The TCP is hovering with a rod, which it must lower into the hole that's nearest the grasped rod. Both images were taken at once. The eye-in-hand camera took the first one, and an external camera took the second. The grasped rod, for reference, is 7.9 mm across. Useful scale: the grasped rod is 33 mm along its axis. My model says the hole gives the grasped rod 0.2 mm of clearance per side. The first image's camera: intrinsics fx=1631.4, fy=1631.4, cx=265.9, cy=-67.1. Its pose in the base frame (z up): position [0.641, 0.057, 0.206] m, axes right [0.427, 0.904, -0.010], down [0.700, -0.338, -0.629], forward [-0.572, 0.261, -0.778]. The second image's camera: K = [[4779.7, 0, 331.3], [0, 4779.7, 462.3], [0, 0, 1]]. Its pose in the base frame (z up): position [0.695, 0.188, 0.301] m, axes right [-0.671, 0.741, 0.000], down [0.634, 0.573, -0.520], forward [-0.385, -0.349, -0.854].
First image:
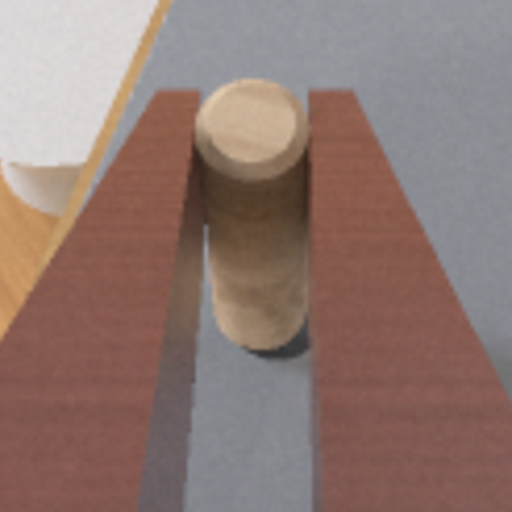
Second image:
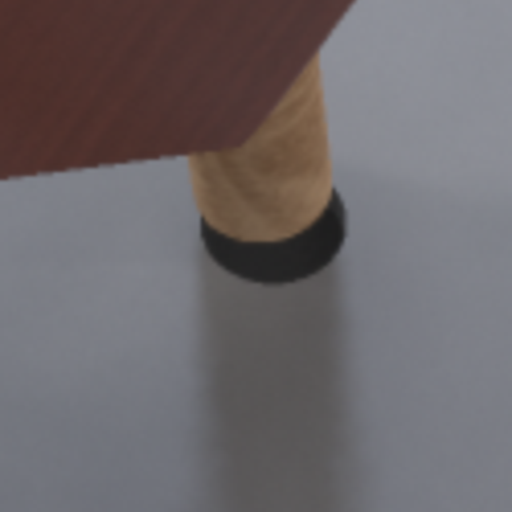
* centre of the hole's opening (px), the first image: (277,315)
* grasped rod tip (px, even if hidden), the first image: (260,308)
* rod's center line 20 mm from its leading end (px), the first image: (255,205)
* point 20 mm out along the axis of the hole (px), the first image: (275,197)
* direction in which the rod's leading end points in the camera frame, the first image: [0.02, 0.58, 0.82]
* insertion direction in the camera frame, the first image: [0.01, 0.63, 0.78]
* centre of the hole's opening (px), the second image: (273,223)
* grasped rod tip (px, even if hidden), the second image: (263,192)
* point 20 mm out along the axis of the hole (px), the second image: (269,10)
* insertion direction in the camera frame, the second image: [0.00, 0.52, 0.85]
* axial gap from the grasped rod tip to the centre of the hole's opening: 1.2 mm
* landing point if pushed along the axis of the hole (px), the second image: (264,204)
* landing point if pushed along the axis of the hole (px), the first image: (261,315)
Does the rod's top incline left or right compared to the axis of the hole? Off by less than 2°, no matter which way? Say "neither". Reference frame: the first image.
neither
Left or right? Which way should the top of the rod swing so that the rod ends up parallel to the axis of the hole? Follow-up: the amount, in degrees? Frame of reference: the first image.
0°
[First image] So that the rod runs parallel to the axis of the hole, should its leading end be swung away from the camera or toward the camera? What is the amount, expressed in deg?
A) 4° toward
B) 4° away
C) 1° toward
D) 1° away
A
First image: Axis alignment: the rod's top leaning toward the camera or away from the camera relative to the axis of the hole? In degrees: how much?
4° toward
